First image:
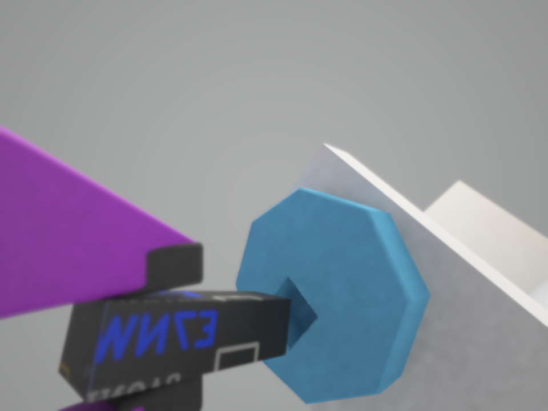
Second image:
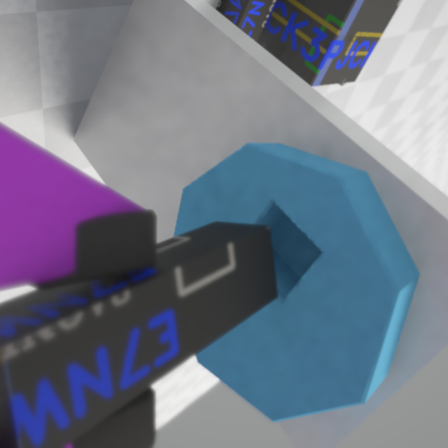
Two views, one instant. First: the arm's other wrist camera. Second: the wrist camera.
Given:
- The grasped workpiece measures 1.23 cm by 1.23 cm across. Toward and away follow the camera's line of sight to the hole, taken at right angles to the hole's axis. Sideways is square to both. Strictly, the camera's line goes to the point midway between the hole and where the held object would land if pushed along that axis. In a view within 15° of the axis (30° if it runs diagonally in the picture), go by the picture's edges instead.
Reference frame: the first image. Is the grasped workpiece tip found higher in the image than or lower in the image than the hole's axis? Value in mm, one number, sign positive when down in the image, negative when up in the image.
+1
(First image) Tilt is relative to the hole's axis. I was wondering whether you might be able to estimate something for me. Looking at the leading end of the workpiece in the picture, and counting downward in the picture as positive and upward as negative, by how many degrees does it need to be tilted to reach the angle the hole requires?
-6°
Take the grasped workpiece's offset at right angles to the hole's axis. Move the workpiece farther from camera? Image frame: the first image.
Yes
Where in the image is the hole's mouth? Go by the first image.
(287, 312)
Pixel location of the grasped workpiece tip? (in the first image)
(268, 320)
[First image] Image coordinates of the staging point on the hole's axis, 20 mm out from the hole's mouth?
(227, 327)
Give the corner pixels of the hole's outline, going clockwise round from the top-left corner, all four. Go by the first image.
(287, 276), (316, 317), (288, 349), (263, 307)
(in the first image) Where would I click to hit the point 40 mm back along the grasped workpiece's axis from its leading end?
(88, 338)
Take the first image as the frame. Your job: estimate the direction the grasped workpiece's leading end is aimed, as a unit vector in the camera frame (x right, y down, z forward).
[0.64, 0.21, 0.73]
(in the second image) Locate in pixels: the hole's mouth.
(277, 251)
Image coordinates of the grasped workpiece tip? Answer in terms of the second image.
(245, 257)
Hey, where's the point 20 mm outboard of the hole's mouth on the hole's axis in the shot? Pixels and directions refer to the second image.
(204, 277)
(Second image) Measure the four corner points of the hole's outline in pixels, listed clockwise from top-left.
(272, 202), (321, 252), (281, 301), (238, 250)
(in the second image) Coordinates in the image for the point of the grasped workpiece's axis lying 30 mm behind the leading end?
(87, 339)
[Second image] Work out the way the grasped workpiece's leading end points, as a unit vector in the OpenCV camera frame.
[0.61, -0.14, 0.78]
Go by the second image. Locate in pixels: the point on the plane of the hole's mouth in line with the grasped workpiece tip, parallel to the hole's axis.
(272, 248)
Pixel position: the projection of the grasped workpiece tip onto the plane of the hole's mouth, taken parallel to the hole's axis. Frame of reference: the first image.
(290, 314)
